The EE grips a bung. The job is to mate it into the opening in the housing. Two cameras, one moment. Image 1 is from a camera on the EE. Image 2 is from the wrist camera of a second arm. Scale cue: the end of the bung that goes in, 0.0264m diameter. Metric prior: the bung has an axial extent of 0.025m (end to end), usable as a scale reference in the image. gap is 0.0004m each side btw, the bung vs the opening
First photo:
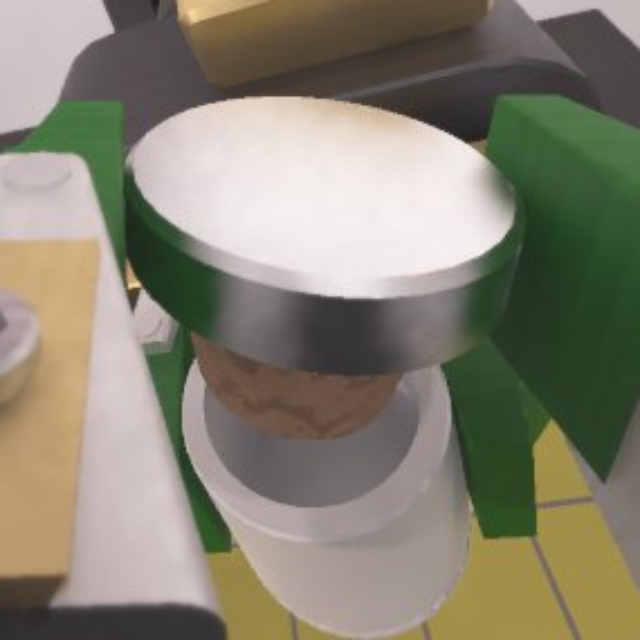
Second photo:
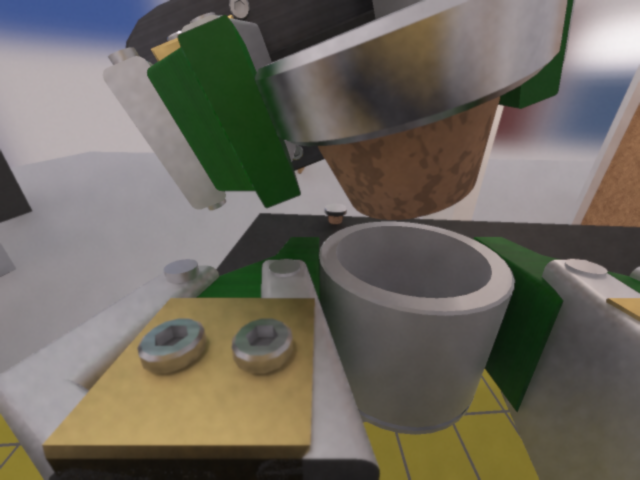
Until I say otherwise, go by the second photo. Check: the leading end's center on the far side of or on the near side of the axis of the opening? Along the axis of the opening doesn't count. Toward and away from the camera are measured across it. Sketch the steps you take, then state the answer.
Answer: The second photo: leading end at (408,184), opening at (408,253)
The first photo: leading end at (291,356), opening at (305,390)
Let g be the gap along the axis, d the offset away from the second photo's camera, and s the offset to the right in the second photo
s ≈ -1.8 mm
In the second photo it looks 12.2 mm out along the axis: 0.89 g + 0.45 d + 0.01 s = 12.2
In the first photo it looks 3.7 mm out along the axis: 0.55 g - 0.71 d + 0.45 s = 3.7
Solving: g = 12.2 mm, d = 3.1 mm
Answer: far side
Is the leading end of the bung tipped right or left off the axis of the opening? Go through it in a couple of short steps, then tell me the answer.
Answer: Leading end at (408,184)
20 mm back along its center line: (389,58)
If it were straight, that would be at (426,51)
The difference has a component of 34.6 px left
At about 7.25 px/mm, that's 34.6 / 7.25 = 4.8 mm
Its rear end leans asin(4.8 / 20) = 14° that way, so its leading end points right
Answer: right
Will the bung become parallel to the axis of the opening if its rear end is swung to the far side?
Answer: yes
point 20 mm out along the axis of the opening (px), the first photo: (265,287)
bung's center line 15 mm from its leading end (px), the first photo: (302,244)
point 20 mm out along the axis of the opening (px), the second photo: (426,140)
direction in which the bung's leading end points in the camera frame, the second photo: [0.32, 0.77, 0.56]
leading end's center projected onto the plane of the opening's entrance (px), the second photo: (399,245)
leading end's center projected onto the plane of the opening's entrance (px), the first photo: (314,416)
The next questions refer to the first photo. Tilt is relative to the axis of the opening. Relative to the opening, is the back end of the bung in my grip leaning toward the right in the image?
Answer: Yes
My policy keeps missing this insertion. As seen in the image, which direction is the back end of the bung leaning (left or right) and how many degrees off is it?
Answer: Right, 20 degrees
